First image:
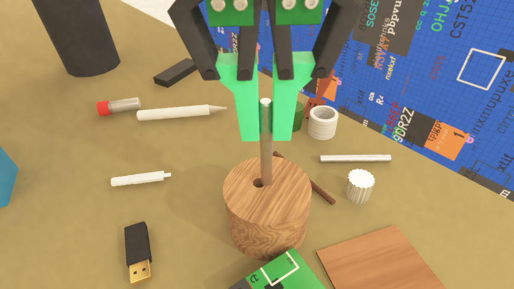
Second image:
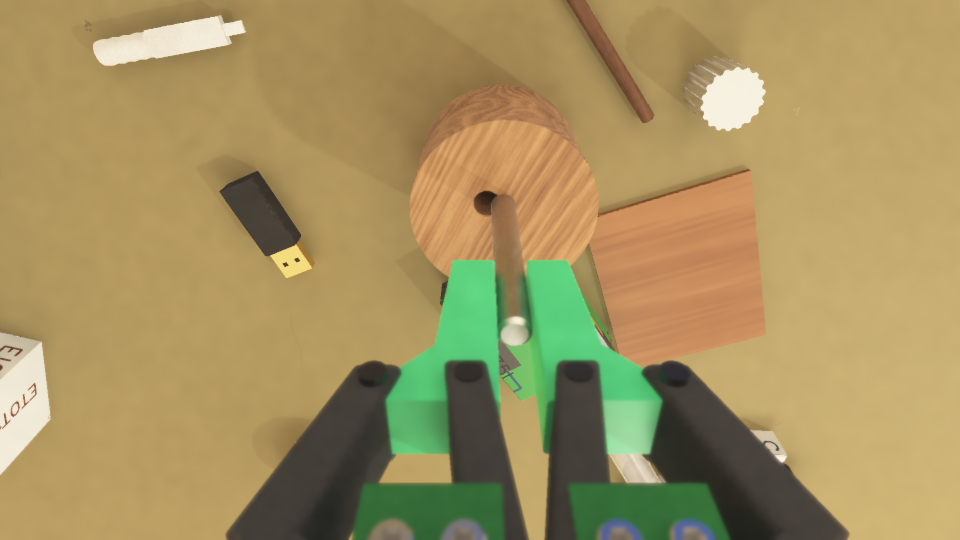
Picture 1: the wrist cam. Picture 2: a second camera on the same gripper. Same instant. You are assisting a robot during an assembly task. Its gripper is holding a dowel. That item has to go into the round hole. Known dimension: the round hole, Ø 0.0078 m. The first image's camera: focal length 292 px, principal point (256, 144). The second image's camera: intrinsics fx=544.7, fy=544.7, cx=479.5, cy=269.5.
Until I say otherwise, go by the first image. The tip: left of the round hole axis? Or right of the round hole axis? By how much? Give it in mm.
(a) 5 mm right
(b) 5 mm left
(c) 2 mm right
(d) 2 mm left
a

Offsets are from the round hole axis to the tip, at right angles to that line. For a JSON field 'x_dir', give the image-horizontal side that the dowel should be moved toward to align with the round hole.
left

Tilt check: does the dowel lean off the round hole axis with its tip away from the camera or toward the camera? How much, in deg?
0°

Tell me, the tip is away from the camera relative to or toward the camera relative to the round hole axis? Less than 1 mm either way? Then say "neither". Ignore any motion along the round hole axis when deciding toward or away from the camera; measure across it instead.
neither
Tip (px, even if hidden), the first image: (266, 182)
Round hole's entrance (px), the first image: (258, 182)
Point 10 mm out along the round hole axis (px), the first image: (258, 171)
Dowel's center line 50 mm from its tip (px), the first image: (265, 119)
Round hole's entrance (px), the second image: (486, 203)
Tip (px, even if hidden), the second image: (503, 204)
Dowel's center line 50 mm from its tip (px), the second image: (511, 301)
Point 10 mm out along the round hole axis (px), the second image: (487, 218)
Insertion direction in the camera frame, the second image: [0.00, -0.52, 0.86]
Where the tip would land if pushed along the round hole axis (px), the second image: (503, 204)
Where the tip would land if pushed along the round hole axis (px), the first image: (266, 182)
